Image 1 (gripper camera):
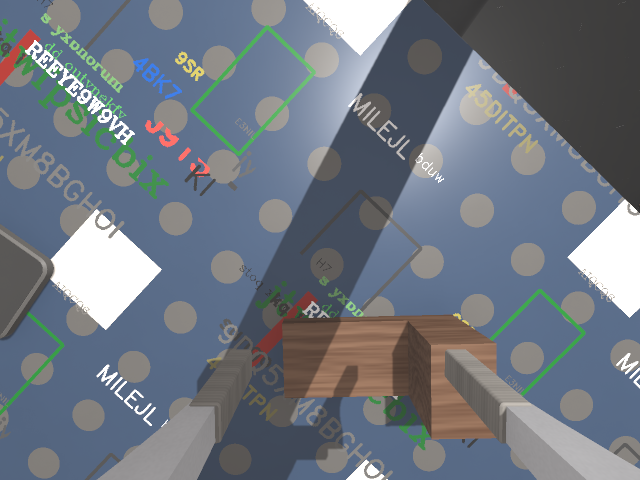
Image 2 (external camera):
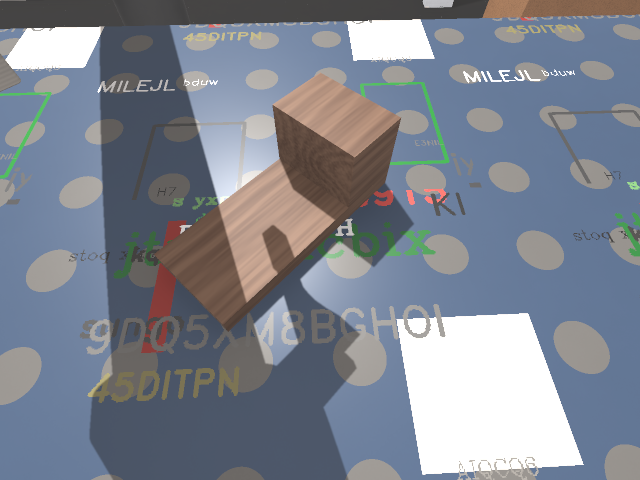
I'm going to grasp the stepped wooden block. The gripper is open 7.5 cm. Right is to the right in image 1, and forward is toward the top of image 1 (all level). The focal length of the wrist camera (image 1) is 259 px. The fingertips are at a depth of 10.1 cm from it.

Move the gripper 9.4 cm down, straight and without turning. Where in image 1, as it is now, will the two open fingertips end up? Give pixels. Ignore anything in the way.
(285, 299) and (385, 299)

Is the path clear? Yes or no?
Yes

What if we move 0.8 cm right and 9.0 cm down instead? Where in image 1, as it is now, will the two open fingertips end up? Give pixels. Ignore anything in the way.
(295, 300) and (397, 300)

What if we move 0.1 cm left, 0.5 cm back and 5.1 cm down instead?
(273, 326) and (401, 326)
